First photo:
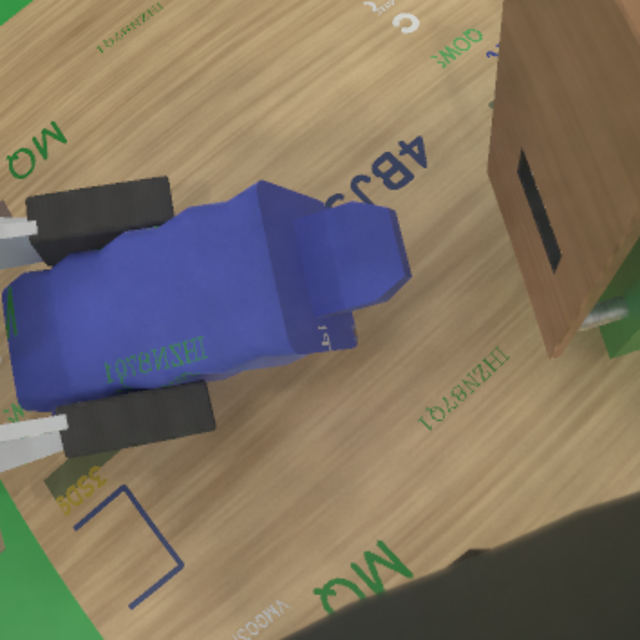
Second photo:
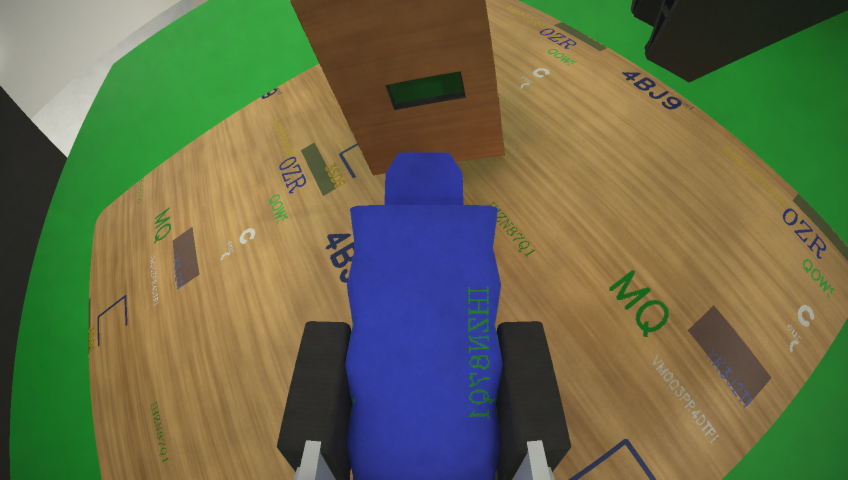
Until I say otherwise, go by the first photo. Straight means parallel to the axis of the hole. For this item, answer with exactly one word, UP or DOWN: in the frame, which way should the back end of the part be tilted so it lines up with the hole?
UP
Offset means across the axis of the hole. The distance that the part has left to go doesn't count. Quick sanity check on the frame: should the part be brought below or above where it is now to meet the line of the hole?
Below
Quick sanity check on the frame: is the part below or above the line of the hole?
Above
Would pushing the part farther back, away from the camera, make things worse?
Yes
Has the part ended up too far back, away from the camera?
Yes
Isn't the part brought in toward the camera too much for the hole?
No
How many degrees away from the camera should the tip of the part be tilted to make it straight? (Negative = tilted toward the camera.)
18°
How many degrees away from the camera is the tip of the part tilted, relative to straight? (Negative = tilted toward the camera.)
-18°
